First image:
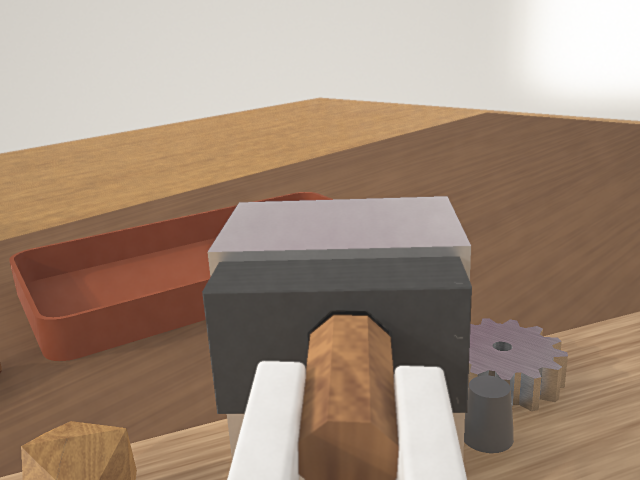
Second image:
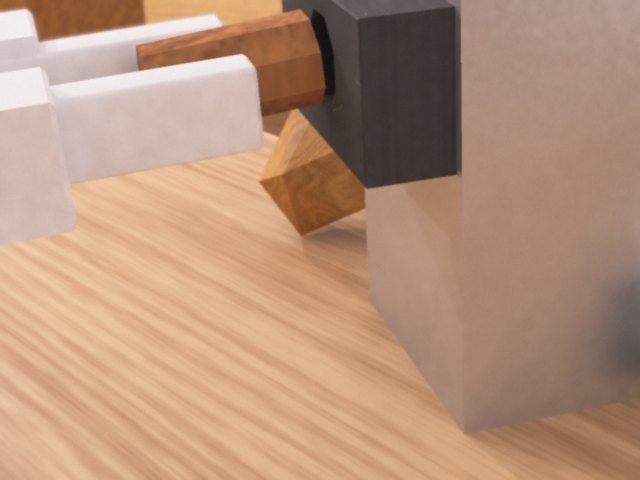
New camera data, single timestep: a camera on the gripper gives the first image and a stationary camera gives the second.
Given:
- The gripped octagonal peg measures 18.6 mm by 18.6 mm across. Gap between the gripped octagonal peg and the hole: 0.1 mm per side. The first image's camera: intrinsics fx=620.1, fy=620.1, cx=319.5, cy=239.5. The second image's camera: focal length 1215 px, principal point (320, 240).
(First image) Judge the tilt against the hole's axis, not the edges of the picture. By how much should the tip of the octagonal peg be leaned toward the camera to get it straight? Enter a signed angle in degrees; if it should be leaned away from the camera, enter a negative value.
-5°
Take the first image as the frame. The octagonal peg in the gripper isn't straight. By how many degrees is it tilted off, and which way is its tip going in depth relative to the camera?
5°, tip toward the camera
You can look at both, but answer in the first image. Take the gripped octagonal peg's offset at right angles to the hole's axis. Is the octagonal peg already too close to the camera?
Yes
